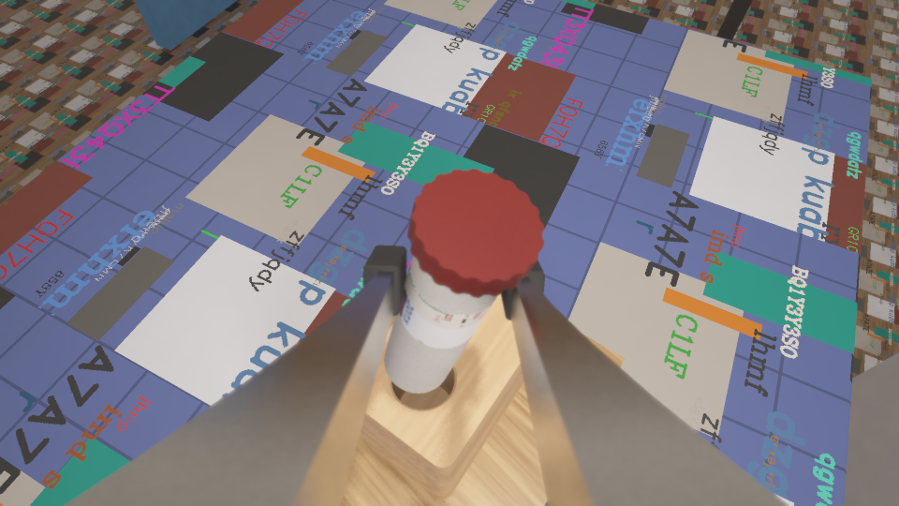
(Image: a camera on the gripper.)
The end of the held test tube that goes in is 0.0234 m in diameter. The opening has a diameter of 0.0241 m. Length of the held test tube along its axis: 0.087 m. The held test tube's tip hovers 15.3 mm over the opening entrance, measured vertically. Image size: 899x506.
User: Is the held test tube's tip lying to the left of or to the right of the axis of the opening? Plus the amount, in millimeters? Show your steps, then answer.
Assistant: Tip at (416, 361), opening at (423, 377)
Gap along the axis ≈ 15.3 mm
Pushed straight in, it lands at (418, 377)
Its miss has a component of 4.5 px left
Scale that way ≈ 2.66 px/mm
Offset = 4.5 / 2.66 = 1.7 mm
Answer: 1.7 mm left
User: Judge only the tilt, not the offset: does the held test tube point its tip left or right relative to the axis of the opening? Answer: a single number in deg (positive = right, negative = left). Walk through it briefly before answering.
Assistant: Tip at (416, 361)
50 mm back along its center line: (445, 298)
If it were straight, that would be at (409, 290)
The difference has a component of 34.3 px right
At about 3.66 px/mm, that's 34.3 / 3.66 = 9.4 mm
Its back end leans asin(9.4 / 50) = 11° that way, so its tip points left
Answer: -11
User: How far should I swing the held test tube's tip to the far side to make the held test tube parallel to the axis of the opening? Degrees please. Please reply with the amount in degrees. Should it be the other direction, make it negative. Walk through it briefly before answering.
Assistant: Tip at (416, 361)
50 mm back along its center line: (445, 298)
If it were straight, that would be at (409, 290)
The difference has a component of 9.9 px to the near side
At about 3.19 px/mm, that's 9.9 / 3.19 = 3.1 mm
Its back end leans asin(3.1 / 50) = 4° that way, so its tip points to the far side
Answer: -4
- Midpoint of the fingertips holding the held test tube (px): (453, 270)
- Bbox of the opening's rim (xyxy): [391, 347, 454, 408]
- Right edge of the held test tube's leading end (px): (445, 360)
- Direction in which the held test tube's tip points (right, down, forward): [-0.21, 0.51, 0.83]
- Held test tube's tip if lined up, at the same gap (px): (421, 361)
